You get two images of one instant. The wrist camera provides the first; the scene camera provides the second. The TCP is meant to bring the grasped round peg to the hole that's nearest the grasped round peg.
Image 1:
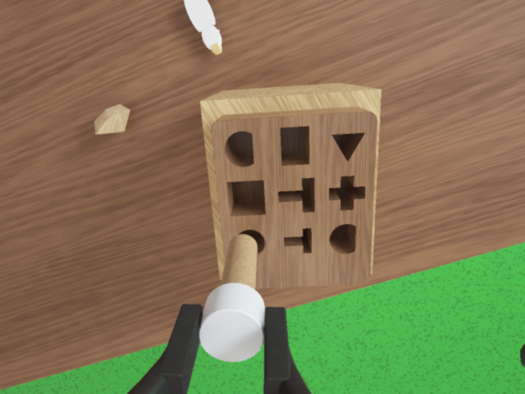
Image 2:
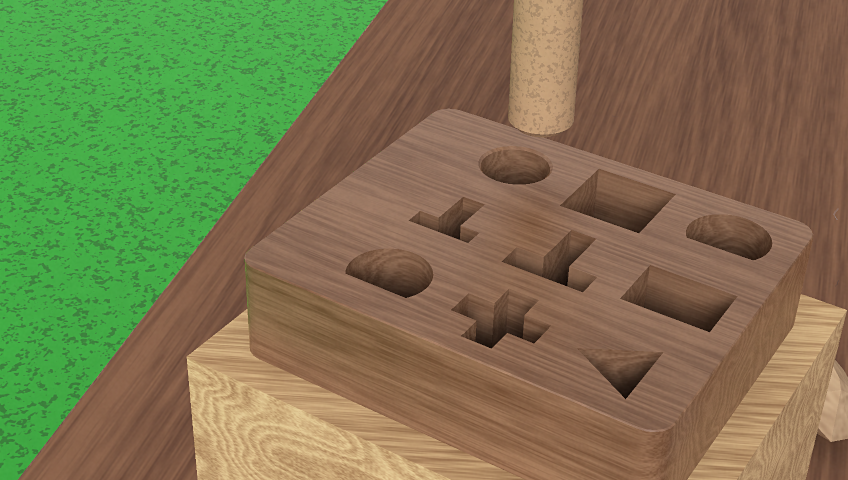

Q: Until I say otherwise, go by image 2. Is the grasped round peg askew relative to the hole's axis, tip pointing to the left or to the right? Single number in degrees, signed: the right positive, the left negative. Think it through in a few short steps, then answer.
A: Tip at (540, 125)
30 mm back along its center line: (547, 17)
If it were straight, that would be at (549, 18)
The difference has a component of 2.0 px to the left
At about 4.1 px/mm, that's 2.0 / 4.1 = 0.5 mm
Its rear end leans asin(0.5 / 30) = 1° that way, so its tip points to the right
=> 1
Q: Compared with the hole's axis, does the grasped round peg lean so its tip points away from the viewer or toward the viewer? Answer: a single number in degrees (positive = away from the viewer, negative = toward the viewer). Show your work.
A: If it were straight, the grasped round peg would be seen about 61° from end-on
It's seen about 61° from end-on
Its rear end leans 61 - 61 = 0°
=> 0
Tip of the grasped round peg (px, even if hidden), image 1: (243, 245)
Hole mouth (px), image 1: (250, 243)
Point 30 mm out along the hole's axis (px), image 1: (247, 268)
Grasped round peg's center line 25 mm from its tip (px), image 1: (240, 268)
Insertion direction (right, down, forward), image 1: [0.03, -0.33, 0.94]
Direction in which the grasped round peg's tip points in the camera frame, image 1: [0.03, -0.35, 0.94]
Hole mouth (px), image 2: (515, 164)
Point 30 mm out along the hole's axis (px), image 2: (523, 61)
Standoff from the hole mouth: 11.9 mm
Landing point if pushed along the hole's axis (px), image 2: (537, 164)
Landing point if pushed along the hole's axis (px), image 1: (244, 236)
